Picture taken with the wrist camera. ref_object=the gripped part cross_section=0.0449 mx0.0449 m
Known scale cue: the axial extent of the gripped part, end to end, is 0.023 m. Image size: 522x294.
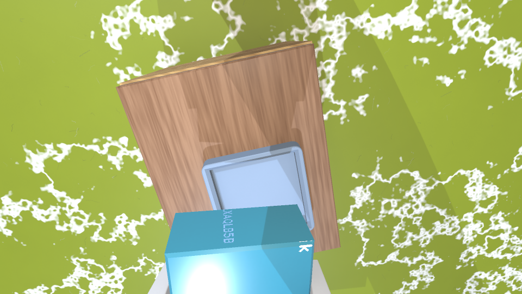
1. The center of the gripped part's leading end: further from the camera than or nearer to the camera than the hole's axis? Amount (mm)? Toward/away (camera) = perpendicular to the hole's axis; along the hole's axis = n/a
1.8 mm nearer
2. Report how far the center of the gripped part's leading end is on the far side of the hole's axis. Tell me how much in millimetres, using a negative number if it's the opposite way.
-1.8
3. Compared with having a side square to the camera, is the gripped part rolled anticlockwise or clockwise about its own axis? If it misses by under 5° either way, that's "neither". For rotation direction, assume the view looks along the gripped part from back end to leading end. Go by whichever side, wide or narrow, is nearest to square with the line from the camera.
neither
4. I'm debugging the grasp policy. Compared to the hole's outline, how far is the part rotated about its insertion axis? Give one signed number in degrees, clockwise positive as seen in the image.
11.7°
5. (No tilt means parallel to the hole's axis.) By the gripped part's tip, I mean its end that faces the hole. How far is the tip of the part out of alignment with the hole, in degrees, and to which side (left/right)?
4.3 degrees, left
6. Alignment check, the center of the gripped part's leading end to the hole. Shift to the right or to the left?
Right
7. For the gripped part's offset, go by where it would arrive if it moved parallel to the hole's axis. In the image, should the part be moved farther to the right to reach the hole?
Yes
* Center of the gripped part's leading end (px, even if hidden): (239, 256)
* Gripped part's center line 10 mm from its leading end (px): (241, 275)
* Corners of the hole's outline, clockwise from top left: (208, 171), (295, 153), (308, 225), (230, 242)
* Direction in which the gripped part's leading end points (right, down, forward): [-0.13, -0.33, 0.93]
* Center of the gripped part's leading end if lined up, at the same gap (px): (267, 258)
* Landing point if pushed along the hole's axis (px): (240, 198)
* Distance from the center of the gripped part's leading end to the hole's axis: 11.3 mm
